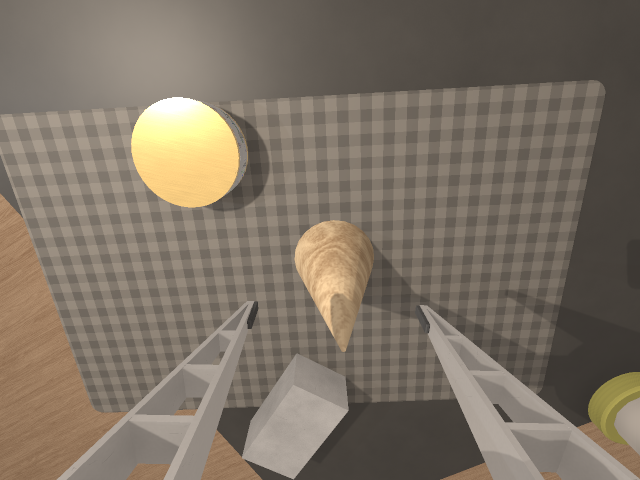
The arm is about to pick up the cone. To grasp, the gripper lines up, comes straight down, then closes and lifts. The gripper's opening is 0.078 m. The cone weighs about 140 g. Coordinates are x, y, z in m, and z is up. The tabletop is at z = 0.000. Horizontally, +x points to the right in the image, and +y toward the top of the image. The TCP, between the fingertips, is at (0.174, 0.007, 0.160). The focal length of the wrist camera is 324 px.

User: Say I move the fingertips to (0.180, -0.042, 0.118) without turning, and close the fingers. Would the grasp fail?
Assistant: Yes

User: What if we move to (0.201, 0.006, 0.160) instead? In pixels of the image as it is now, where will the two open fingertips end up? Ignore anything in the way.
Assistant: (312, 306) and (469, 310)

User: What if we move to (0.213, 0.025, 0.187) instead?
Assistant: (341, 300) and (537, 305)

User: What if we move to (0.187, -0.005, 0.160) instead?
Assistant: (285, 326) and (439, 330)

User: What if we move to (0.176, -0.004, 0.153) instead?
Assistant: (266, 318) and (414, 321)

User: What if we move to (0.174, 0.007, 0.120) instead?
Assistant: (270, 271) and (397, 274)

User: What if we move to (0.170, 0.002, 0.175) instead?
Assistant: (242, 332) and (413, 336)

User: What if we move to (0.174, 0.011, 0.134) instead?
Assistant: (266, 276) and (403, 279)

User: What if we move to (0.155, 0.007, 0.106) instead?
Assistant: (244, 262) and (363, 265)
